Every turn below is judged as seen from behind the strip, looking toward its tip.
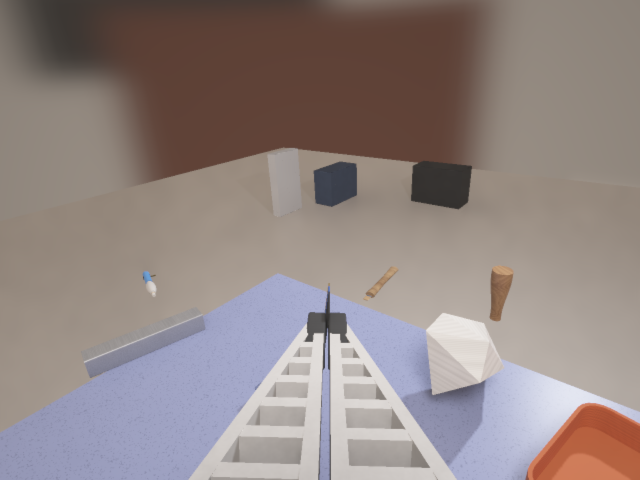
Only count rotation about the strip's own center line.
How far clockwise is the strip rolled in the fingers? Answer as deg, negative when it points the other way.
6
